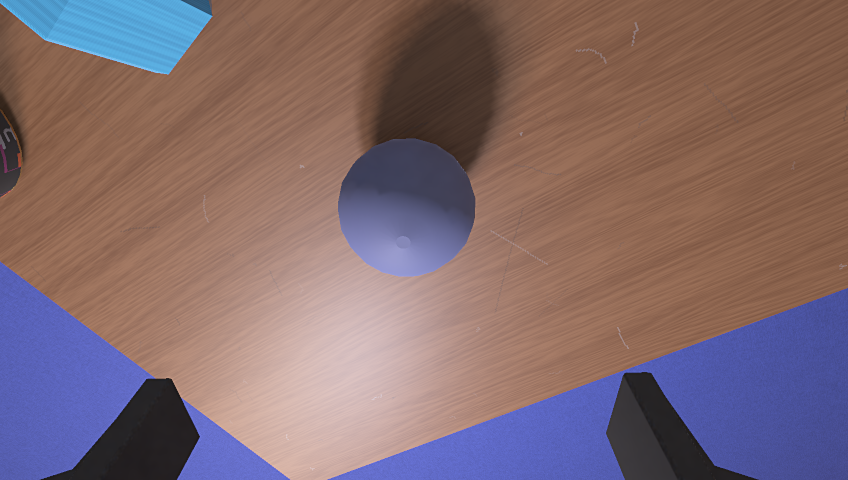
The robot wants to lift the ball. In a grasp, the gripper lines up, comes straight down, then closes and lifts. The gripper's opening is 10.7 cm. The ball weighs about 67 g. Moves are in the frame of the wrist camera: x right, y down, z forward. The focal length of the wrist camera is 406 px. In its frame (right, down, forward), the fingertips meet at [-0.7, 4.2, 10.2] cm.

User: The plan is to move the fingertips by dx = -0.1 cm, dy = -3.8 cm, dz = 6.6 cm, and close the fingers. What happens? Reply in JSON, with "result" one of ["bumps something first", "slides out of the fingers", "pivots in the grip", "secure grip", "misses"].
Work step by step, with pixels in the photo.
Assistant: Open fingertips: [277, 251] and [535, 245]
Their height above the table: 4.8 cm
Way in: clear.
The fingers overlap it by 1.1 cm from their tips.
They meet a corner or a slope.
That's too steep for friction to hold.
Answer: {"result": "slides out of the fingers"}
